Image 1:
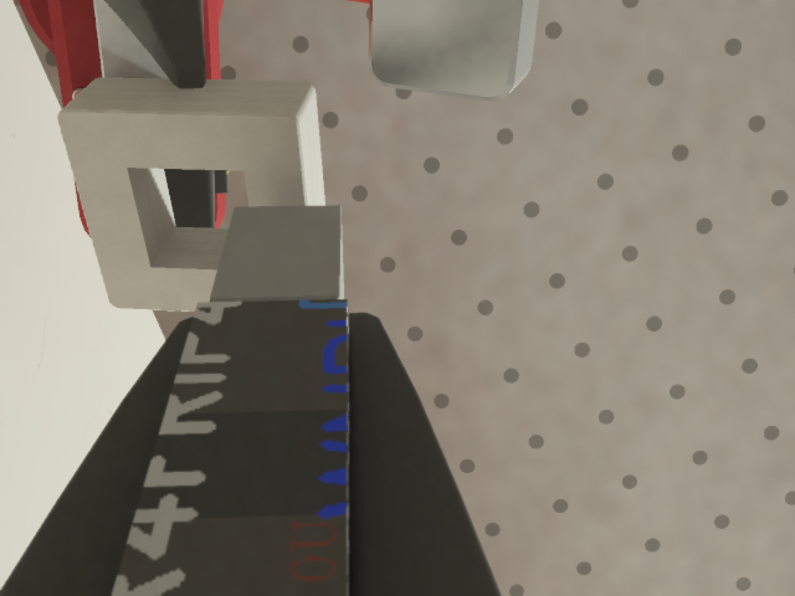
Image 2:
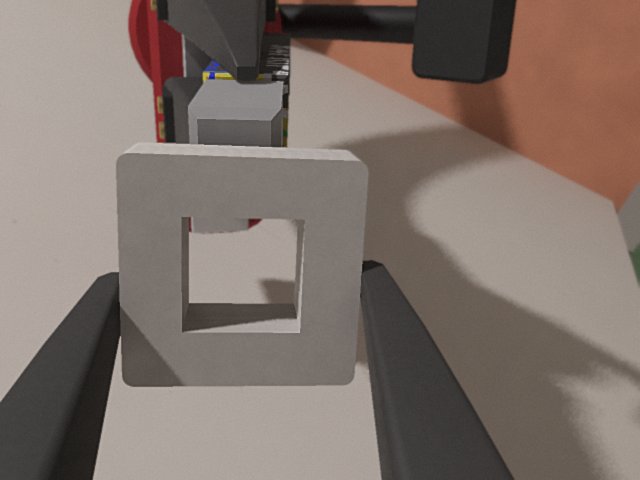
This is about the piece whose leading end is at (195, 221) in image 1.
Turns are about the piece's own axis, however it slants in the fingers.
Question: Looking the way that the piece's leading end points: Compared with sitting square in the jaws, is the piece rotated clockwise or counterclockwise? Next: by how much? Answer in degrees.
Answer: Clockwise, 5°
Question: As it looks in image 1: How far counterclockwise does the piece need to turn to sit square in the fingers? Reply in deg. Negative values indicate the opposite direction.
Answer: -5
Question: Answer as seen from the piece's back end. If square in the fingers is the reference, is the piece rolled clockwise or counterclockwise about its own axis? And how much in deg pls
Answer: Clockwise, 5°
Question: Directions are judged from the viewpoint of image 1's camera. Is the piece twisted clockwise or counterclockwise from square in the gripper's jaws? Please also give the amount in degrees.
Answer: Counterclockwise, 5°
